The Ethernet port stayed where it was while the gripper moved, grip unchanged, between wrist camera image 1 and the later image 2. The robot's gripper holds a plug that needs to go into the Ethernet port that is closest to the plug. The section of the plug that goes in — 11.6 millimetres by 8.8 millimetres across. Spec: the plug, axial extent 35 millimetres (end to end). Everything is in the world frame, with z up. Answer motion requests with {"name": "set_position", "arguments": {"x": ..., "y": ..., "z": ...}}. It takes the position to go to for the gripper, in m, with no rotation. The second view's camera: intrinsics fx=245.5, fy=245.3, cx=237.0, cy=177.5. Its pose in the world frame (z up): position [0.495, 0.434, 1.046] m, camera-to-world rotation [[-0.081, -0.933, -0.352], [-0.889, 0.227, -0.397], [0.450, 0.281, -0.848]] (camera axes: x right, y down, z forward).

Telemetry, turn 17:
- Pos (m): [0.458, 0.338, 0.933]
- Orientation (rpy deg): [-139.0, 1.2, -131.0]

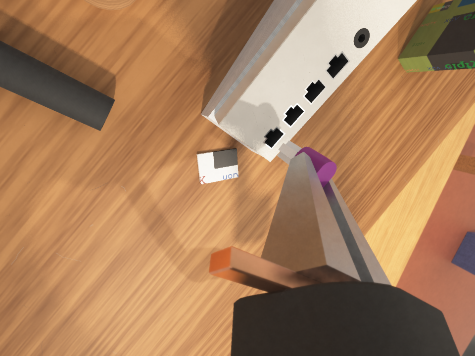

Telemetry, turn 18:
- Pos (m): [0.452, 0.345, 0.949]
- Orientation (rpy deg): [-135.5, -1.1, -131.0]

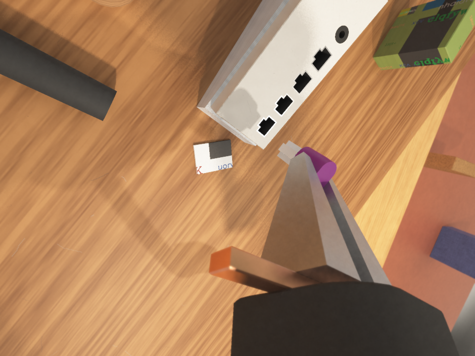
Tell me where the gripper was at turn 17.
[0.458, 0.338, 0.933]
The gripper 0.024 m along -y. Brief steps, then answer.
Now at [0.452, 0.345, 0.949]
Move by [0.000, -0.024, 0.000]
x: 0.452 + 0.000 = 0.452
y: 0.345 - 0.024 = 0.321
z: 0.949 + 0.000 = 0.949
So: {"name": "set_position", "arguments": {"x": 0.452, "y": 0.321, "z": 0.949}}
